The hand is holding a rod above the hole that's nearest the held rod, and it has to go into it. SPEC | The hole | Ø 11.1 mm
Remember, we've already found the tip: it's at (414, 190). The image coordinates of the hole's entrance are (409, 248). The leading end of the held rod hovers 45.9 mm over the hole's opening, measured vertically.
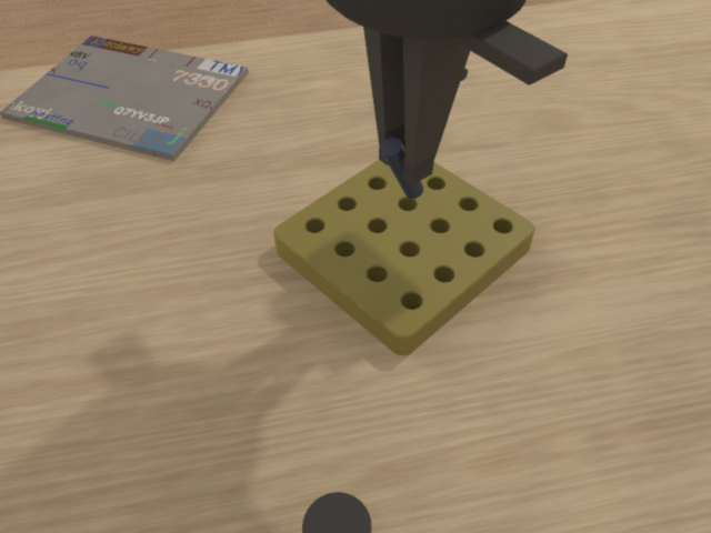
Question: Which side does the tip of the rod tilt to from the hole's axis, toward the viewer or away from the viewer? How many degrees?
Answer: Away, 15°

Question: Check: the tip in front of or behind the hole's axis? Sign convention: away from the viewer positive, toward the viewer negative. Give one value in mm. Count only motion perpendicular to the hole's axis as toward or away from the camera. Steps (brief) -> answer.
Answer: Tip at (414, 190), hole at (409, 248)
Gap along the axis ≈ 45.9 mm
Pushed straight in, it lands at (410, 252)
Its miss has a component of 3.5 px toward the viewer
Scale that way ≈ 1.36 px/mm
Offset = 3.5 / 1.36 = 2.6 mm
=> -2.6
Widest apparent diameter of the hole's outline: 20 px
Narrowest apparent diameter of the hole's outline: 15 px
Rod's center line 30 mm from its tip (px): (395, 155)
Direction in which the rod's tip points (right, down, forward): [0.36, 0.43, 0.83]
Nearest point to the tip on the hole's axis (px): (413, 186)
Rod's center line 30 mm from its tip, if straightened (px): (417, 141)
